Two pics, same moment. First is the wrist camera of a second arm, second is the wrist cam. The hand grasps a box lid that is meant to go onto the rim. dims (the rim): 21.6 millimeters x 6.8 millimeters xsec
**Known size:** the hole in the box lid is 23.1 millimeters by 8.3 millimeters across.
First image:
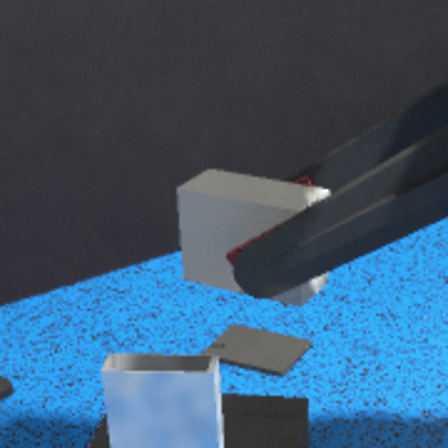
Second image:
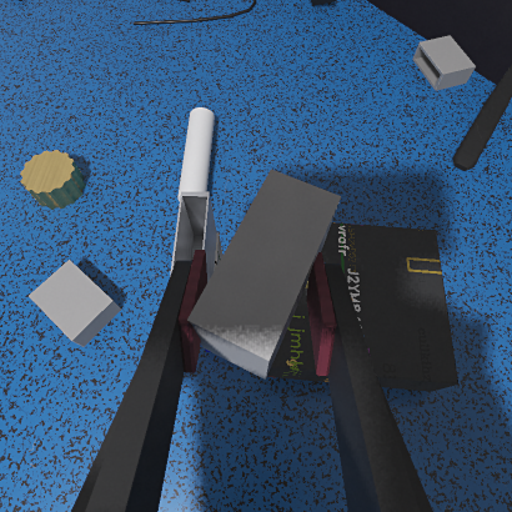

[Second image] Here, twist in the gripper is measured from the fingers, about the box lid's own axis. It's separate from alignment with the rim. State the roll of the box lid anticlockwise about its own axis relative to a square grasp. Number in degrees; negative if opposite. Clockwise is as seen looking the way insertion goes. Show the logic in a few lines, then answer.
Across its leading end, its midline runs from [238, 282] to [296, 308]
Square in the fingers, that would run from [234, 294] to [298, 295]
So it's rolled about 24° clockwise
Final answer: -24
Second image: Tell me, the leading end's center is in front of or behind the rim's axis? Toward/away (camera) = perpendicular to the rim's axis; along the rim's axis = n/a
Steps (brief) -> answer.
The second image: leading end at [266, 295], rim at [190, 232]
The first image: leading end at [255, 282], rim at [160, 362]
Let g be the gap along the axis, d the offset away from the second image's camera, and s the offset to the right in the second image
s ≈ 13.1 mm
In the second image it looks -15.3 mm out along the axis: 0.46 g + 0.88 d - 0.13 s = -15.3
In the first image it looks 14.3 mm out along the axis: 0.86 g + 0.5 s = 14.3
Solving: g = 9.0 mm, d = -20.2 mm
Final answer: in front
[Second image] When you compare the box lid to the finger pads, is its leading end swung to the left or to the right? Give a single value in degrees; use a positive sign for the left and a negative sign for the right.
0
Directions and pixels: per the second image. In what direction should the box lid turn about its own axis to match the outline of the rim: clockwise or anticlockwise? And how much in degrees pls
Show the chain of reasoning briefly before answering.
Across its leading end, its midline runs from [238, 282] to [296, 308]
Matched to the rim, that would run from [234, 294] to [298, 295]
So it's rolled about 24° clockwise
Final answer: anticlockwise, 24 degrees
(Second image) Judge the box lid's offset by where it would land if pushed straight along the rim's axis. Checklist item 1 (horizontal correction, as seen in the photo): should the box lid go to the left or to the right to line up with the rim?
Left
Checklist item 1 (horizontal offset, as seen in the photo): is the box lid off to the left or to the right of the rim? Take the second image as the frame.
Right
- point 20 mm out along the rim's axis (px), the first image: [151, 268]
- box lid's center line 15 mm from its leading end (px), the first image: [253, 212]
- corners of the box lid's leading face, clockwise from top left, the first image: [183, 280], [214, 258], [329, 283], [301, 308]
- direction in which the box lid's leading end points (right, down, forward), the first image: [0.02, 0.87, 0.50]
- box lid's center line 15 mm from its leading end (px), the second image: [269, 265]
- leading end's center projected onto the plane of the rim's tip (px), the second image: [265, 308]
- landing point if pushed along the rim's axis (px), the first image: [257, 321]
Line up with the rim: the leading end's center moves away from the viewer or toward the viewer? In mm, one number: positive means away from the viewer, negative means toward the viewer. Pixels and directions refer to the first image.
-14.0
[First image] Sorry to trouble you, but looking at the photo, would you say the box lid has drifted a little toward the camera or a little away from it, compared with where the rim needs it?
away
